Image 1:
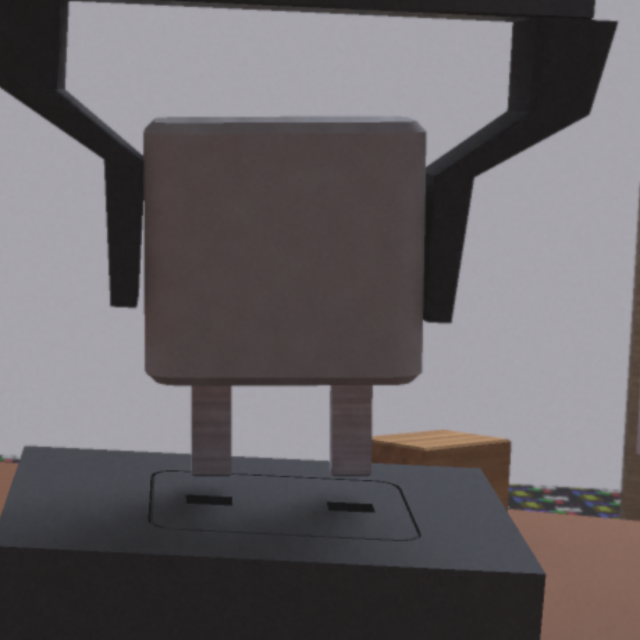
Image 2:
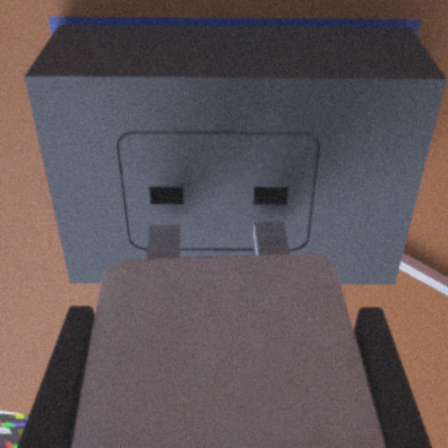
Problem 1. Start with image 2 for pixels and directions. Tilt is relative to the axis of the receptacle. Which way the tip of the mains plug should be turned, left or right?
It should be turned to the right.
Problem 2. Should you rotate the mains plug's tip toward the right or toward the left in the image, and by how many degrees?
Toward the right, 3°
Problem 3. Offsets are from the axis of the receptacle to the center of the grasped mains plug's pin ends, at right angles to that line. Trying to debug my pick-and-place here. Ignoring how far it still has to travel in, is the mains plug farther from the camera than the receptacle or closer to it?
Farther
